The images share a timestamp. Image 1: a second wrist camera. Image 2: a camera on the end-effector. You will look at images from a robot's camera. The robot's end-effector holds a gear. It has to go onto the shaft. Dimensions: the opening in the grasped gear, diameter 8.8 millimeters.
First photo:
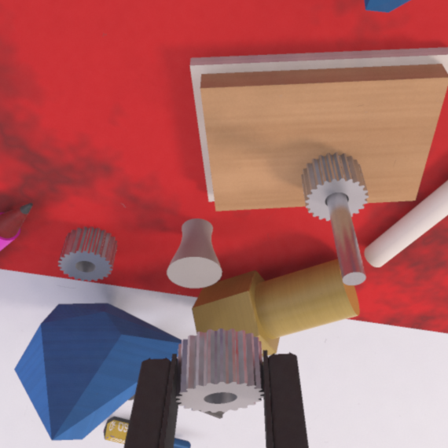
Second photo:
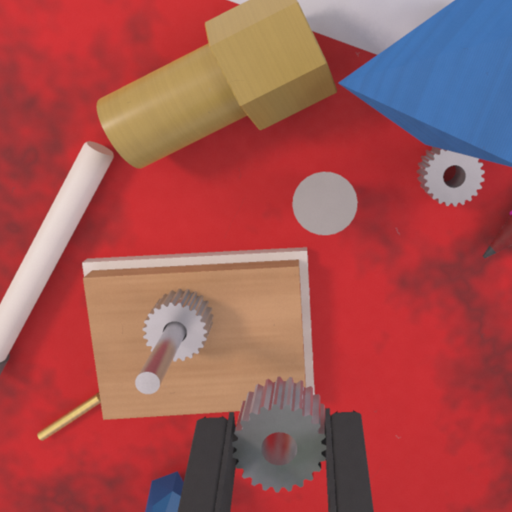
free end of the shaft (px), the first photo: [354, 278]
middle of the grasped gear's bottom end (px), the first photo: [220, 346]
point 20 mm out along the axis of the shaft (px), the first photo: [367, 340]
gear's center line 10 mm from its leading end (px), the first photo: [220, 384]
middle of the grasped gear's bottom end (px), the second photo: [282, 417]
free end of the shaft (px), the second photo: [147, 383]
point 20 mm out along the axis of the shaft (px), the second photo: [124, 425]
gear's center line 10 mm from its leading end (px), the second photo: [280, 440]
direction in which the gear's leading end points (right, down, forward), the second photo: [-0.03, -0.14, 0.99]
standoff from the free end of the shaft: 19.6 mm
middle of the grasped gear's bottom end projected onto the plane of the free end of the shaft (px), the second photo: [285, 377]
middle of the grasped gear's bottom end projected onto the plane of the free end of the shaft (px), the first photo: [221, 285]
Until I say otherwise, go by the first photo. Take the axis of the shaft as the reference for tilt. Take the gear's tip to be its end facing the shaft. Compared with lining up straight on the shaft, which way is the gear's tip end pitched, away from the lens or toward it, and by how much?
Toward the lens, 4°
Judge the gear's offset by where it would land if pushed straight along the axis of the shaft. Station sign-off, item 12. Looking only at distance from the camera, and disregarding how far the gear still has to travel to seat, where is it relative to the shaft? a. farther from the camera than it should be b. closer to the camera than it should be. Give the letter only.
b
